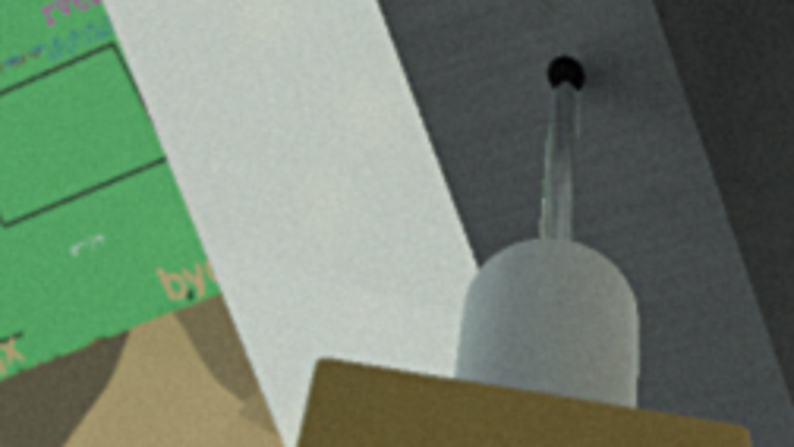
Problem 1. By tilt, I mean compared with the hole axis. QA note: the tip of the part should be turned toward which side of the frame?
Right
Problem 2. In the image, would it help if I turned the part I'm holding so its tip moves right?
Yes
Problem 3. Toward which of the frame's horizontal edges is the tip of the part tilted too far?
Toward the top edge
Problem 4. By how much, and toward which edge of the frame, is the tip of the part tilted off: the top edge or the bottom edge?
3.6° toward the top edge
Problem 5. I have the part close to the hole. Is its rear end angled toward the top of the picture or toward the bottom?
Bottom
